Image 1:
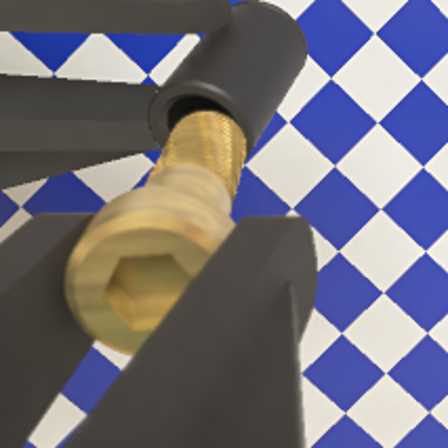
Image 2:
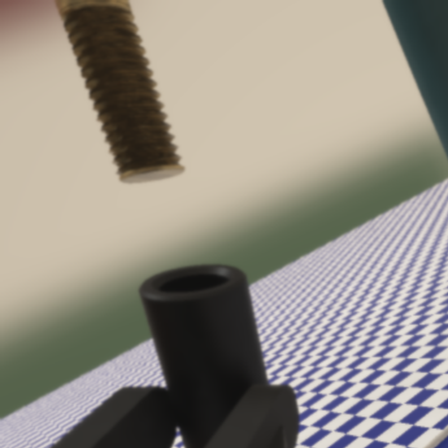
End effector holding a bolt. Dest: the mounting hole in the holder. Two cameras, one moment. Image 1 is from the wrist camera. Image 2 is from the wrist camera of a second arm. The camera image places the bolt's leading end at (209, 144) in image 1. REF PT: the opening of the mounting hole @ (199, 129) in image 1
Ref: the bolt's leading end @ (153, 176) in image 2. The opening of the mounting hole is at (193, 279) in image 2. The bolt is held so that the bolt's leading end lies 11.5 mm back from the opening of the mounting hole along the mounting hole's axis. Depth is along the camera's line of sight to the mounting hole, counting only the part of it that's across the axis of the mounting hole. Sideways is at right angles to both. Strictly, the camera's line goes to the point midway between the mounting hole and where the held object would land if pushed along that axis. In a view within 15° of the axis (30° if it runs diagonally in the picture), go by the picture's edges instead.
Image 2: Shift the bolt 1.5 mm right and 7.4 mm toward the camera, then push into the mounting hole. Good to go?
No. Swing the bolt's tail end 5° right and 19° toward the camera, pivoting on its leading end. Then make that move, and push it straight in.
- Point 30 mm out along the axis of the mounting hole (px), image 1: (92, 278)
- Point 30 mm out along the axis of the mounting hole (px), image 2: (125, 6)
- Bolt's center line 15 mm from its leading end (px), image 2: (109, 49)
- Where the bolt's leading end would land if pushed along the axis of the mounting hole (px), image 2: (176, 264)
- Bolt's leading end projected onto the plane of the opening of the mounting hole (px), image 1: (242, 96)
